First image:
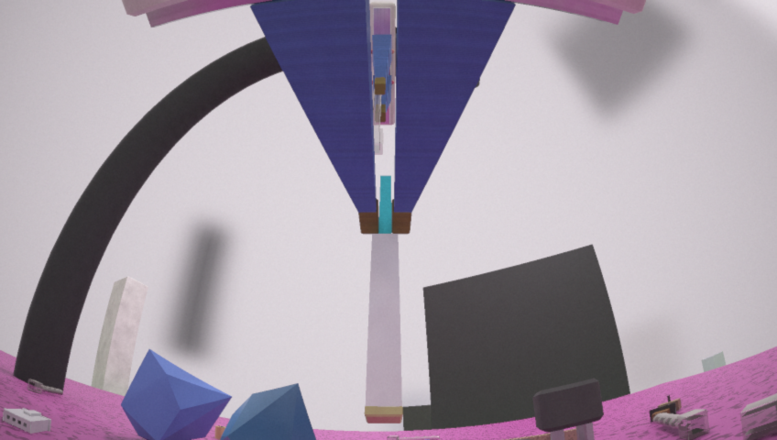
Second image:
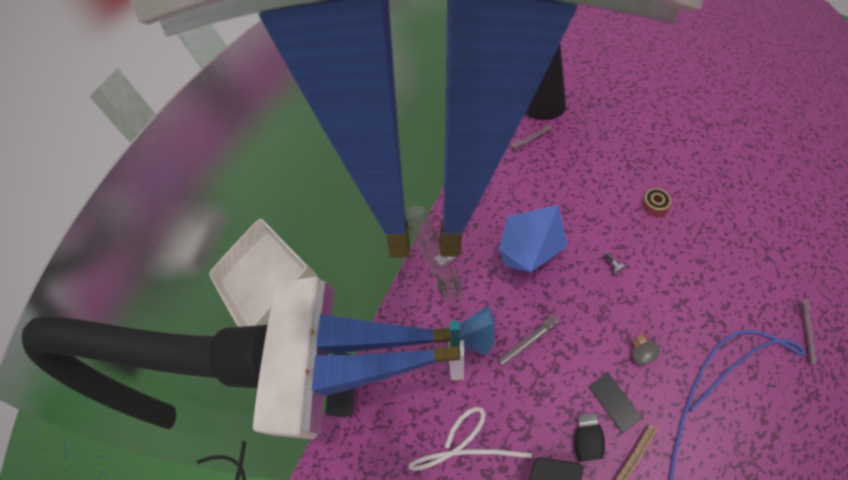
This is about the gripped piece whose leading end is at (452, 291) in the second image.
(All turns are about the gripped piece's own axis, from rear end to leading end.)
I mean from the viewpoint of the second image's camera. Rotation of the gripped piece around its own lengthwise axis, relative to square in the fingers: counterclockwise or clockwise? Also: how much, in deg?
0°
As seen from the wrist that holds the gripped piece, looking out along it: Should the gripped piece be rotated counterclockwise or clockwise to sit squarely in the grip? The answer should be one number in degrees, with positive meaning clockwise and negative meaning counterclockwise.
0
